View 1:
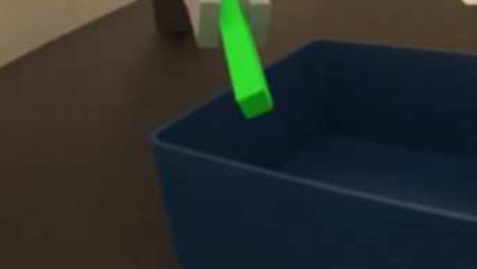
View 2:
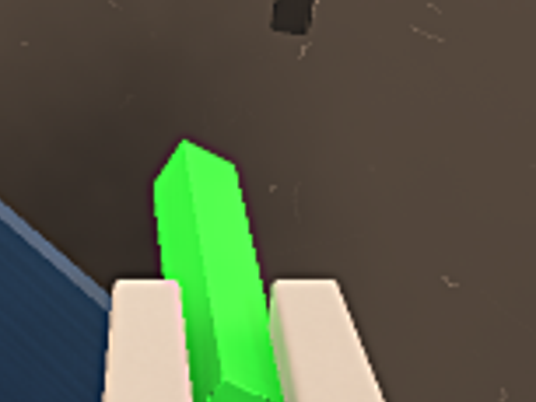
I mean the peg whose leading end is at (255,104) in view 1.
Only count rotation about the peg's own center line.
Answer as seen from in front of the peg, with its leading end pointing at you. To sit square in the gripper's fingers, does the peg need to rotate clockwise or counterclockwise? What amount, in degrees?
Clockwise, 29 deg

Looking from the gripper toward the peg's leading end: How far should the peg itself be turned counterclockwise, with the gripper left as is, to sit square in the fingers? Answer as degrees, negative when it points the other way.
29

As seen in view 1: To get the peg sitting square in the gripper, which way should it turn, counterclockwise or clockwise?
Clockwise
